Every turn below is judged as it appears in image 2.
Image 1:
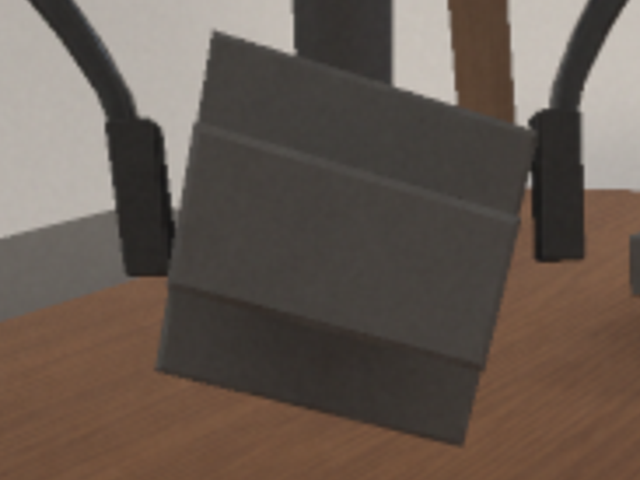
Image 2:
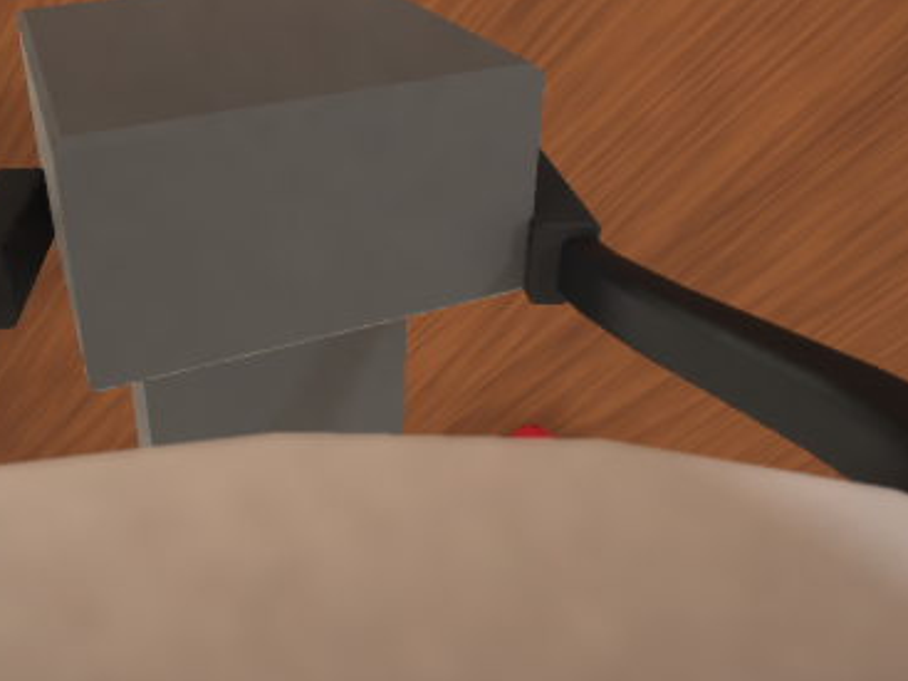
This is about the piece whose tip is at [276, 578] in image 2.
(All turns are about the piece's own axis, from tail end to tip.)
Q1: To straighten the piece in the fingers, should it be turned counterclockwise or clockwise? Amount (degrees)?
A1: 17 degrees clockwise
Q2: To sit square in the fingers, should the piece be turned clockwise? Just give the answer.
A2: yes
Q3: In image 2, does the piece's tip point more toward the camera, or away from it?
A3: away
